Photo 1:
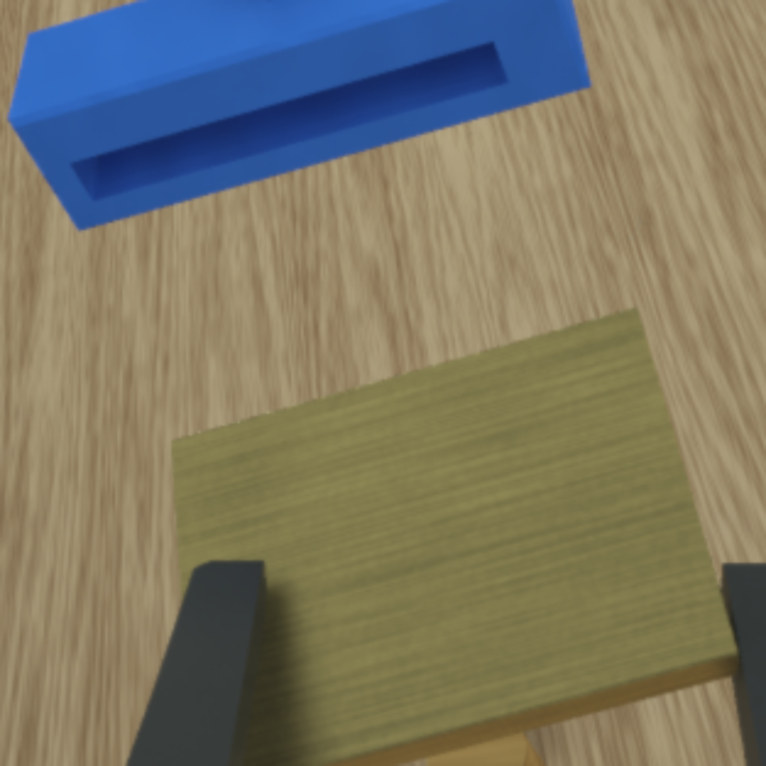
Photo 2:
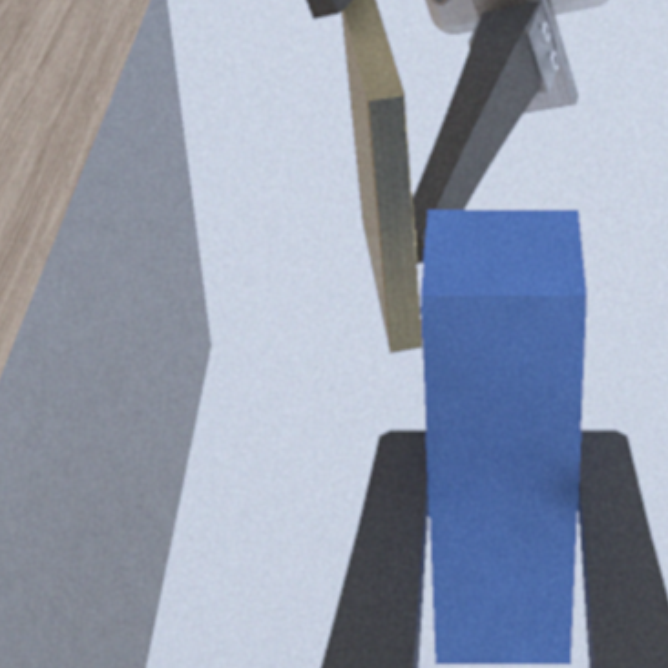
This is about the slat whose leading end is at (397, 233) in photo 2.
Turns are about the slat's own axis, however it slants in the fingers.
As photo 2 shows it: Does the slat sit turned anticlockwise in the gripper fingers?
No

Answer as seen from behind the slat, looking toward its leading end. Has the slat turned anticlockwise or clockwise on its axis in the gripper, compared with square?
Anticlockwise
